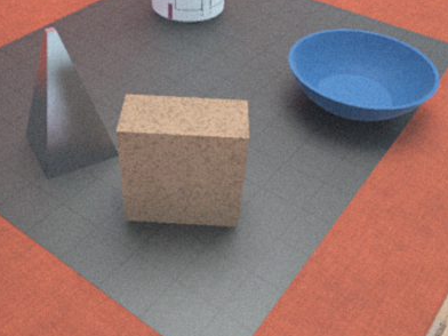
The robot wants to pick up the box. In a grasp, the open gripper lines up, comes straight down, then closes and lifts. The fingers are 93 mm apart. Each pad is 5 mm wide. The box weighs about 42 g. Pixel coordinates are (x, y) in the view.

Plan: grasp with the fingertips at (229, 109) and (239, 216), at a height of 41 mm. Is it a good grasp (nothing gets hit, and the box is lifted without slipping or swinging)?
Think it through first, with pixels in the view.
Way in: clear.
The fingers overlap it by 30 mm from their tips.
Width at the pads: 33 mm
Once gripped, the pads press on it head-on.
Weight: about 42 g
Center of mass: (183, 162), 30 mm horizontally from the middle of where it's gripped
The pads can hold that.
Answer: Yes.
